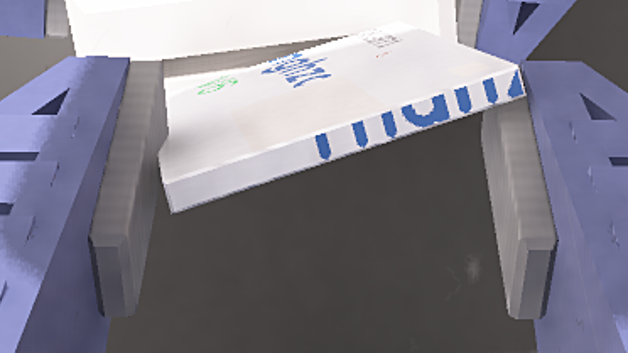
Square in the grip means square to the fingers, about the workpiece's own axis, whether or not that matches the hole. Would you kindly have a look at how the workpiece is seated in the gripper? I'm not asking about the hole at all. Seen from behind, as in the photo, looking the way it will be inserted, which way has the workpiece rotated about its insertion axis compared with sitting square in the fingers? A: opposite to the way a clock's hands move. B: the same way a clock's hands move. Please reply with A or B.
A

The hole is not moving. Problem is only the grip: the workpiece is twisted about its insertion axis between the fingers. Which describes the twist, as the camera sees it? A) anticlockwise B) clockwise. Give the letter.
A

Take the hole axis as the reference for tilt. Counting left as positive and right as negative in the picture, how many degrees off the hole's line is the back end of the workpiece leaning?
-8°

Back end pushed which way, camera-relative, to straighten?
Away from the camera.

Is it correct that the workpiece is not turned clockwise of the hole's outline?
Yes
